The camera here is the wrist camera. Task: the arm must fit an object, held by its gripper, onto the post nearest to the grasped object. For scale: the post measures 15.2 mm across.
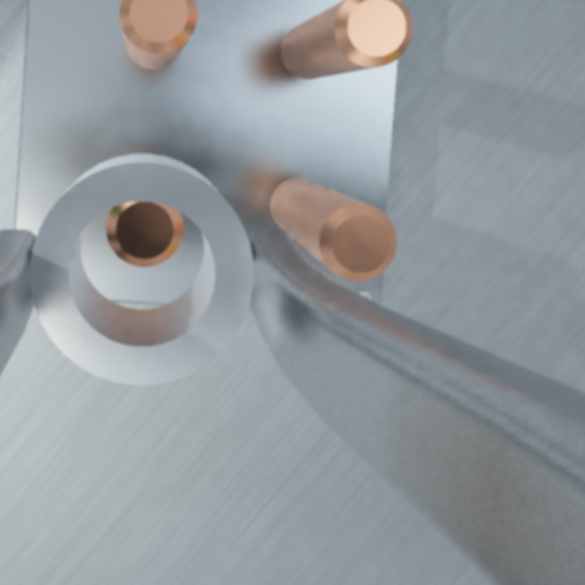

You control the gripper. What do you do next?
It's lined up and straight, so guide it straight on.
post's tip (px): (144, 230)
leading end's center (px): (142, 247)
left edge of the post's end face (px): (115, 230)
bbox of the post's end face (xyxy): [115, 201, 173, 259]
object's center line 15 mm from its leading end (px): (142, 264)
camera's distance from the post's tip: 14.6 cm
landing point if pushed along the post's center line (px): (142, 242)
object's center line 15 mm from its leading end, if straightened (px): (142, 264)
